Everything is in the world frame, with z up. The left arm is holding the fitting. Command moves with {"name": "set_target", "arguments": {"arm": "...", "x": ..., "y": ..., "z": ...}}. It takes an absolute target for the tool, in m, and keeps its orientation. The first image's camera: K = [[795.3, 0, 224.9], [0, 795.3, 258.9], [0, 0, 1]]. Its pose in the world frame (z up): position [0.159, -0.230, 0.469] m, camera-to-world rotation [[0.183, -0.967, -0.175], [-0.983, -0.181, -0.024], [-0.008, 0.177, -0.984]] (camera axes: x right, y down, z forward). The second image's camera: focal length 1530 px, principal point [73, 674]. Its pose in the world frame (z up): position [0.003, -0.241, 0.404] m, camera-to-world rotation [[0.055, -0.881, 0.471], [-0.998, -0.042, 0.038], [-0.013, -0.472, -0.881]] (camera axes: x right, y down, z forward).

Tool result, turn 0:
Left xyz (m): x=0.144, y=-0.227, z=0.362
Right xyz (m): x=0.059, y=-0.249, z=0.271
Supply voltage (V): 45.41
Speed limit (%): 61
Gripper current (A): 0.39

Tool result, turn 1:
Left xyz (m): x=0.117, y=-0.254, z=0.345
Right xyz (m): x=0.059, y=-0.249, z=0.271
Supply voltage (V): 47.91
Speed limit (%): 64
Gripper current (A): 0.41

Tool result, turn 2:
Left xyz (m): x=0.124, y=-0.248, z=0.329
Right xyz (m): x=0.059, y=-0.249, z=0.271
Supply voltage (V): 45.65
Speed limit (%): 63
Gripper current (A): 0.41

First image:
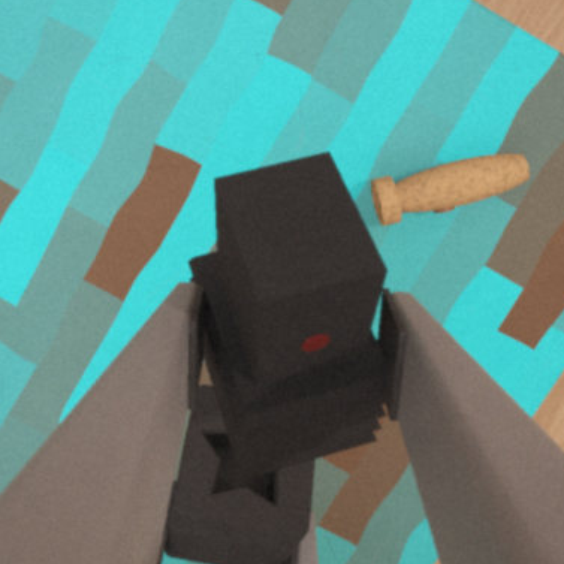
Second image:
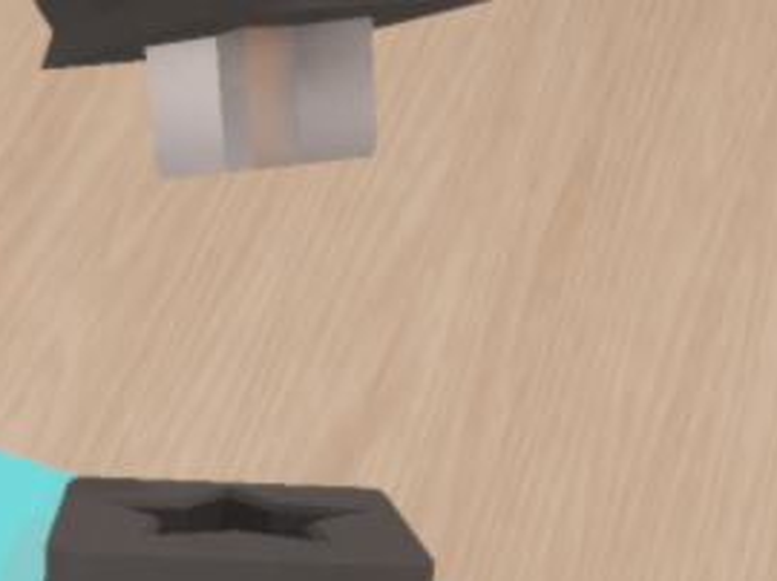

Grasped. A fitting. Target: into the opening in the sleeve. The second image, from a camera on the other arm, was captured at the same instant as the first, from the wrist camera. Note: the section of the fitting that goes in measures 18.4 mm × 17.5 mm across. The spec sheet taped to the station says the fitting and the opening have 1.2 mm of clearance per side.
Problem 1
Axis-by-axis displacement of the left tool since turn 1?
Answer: x=0.007, y=0.006, z=-0.016
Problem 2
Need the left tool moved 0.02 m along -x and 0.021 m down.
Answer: {"name": "set_target", "arguments": {"arm": "left", "x": 0.104, "y": -0.248, "z": 0.308}}
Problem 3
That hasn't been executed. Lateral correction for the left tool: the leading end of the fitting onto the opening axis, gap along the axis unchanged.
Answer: {"name": "set_target", "arguments": {"arm": "left", "x": 0.123, "y": -0.246, "z": 0.330}}
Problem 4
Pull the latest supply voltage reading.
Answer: 45.65 V
